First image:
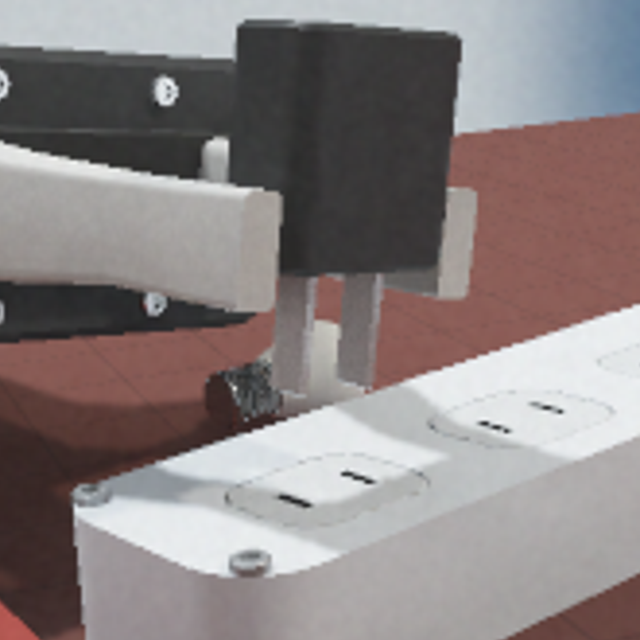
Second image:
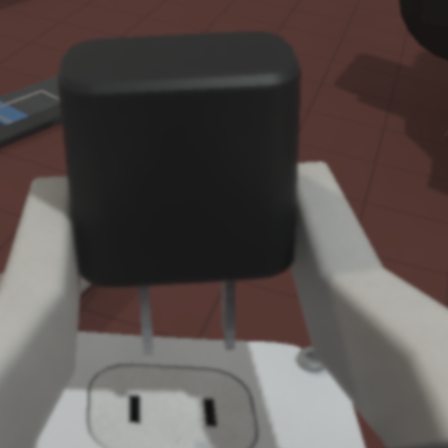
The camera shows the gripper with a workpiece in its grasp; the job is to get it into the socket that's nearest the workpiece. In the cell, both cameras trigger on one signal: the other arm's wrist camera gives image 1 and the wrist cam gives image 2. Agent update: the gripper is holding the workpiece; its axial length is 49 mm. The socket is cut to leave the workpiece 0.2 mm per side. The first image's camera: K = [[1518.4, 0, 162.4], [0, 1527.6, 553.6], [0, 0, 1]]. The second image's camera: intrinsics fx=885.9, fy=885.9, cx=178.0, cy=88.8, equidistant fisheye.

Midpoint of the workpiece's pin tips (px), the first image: (321, 389)
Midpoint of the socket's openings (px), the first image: (326, 488)
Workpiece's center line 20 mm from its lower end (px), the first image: (333, 246)
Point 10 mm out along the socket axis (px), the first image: (324, 423)
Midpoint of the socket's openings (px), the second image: (172, 410)
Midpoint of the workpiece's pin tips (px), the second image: (188, 341)
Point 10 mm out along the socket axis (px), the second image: (179, 367)
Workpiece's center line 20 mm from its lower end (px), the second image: (184, 237)
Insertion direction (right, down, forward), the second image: [-0.12, 0.91, 0.41]
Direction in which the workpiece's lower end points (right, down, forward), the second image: [0.03, 0.91, 0.42]
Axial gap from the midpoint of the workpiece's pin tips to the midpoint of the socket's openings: 15.4 mm
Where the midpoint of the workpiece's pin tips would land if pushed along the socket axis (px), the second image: (176, 409)
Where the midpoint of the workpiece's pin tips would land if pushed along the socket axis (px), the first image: (324, 490)

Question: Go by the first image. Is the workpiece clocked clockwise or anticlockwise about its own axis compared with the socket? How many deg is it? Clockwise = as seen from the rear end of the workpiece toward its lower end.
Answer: 0 degrees

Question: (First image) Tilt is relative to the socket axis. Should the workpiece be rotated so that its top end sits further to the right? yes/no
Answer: no

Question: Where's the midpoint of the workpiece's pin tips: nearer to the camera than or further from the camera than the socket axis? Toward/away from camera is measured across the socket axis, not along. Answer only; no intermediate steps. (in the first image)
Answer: Nearer

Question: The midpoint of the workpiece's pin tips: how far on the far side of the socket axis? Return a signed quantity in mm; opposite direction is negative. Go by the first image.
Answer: -0.8

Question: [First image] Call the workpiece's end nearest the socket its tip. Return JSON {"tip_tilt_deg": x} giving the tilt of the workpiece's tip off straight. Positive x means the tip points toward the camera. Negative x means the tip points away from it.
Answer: {"tip_tilt_deg": 6}

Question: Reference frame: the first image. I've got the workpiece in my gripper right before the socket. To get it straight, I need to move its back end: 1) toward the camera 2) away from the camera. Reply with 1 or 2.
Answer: 1
